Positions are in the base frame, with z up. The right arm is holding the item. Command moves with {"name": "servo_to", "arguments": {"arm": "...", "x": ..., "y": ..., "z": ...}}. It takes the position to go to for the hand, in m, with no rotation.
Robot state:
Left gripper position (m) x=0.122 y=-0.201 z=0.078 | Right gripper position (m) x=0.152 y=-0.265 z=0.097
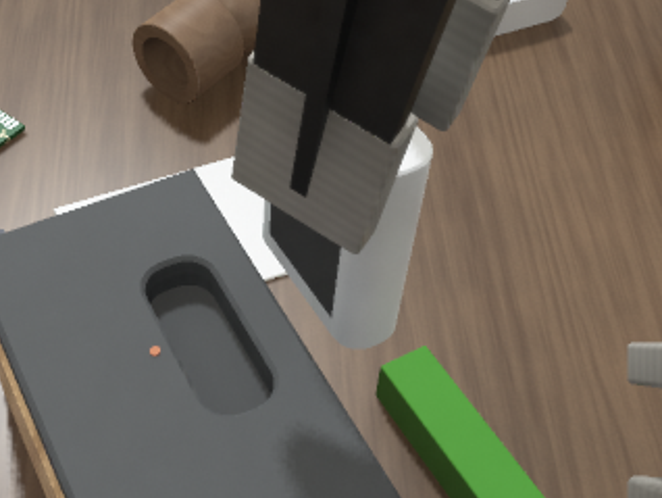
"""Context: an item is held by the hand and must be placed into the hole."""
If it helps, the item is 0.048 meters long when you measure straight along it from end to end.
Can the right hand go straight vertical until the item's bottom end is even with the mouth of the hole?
{"name": "servo_to", "arguments": {"arm": "right", "x": 0.152, "y": -0.265, "z": 0.096}}
